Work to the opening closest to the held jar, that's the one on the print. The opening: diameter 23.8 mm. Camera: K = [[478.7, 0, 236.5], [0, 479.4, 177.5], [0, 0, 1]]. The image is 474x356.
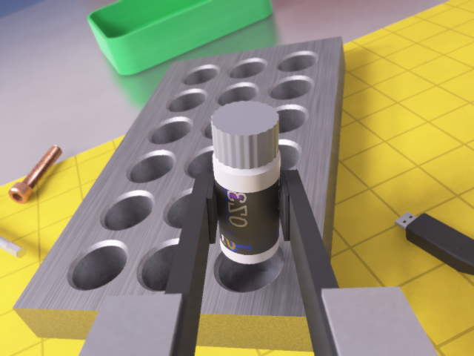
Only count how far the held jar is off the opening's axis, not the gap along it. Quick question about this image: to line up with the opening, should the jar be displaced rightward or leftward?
It should be displaced leftward.

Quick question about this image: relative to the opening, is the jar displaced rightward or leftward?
It's displaced rightward.

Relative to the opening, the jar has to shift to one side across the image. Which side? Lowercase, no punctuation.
left

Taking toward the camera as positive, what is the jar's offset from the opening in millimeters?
-4 mm

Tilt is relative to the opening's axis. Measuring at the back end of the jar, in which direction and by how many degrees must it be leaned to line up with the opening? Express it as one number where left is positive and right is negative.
+11°

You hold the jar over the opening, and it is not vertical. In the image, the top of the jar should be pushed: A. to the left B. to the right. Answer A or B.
A

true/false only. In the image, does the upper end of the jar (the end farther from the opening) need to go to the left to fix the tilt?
true
